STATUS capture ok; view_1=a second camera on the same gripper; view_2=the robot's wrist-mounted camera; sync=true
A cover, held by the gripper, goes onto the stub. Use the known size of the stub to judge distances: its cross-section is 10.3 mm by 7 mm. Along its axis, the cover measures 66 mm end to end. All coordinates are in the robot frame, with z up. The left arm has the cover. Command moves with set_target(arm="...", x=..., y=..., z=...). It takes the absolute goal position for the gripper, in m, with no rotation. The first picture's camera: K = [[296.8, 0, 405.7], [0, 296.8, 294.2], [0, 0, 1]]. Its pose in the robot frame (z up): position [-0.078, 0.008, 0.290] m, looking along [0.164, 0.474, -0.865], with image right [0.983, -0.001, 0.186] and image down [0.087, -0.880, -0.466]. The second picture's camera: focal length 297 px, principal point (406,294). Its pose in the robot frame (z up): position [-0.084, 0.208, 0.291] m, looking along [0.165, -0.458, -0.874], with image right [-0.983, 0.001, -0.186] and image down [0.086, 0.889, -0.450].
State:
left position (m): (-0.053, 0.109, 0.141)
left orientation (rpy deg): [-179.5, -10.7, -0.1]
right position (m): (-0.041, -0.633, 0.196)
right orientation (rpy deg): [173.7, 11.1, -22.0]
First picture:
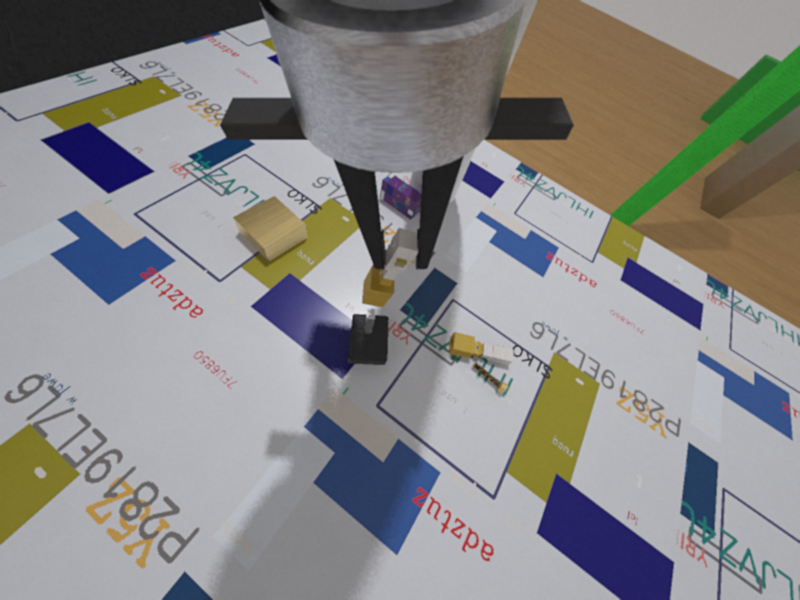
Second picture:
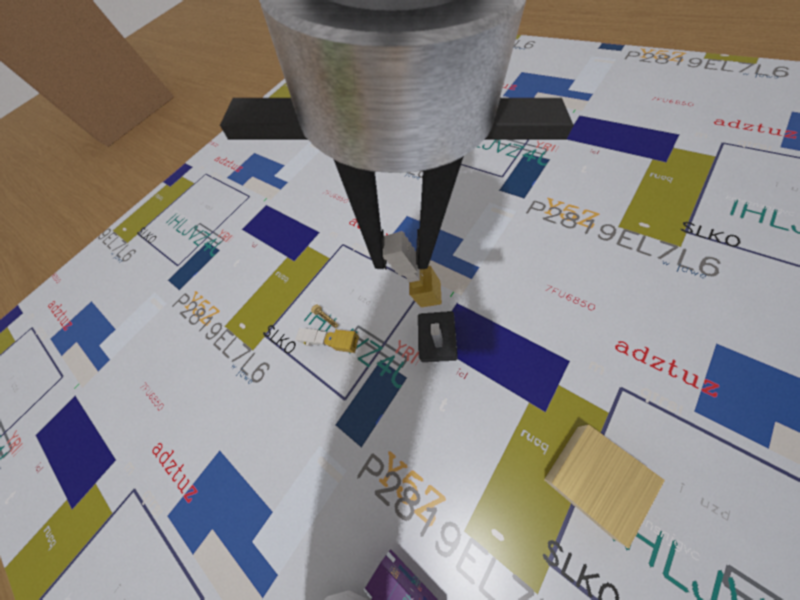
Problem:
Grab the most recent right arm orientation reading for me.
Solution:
[173.7, 11.1, -22.0]

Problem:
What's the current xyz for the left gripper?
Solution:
(-0.053, 0.109, 0.141)
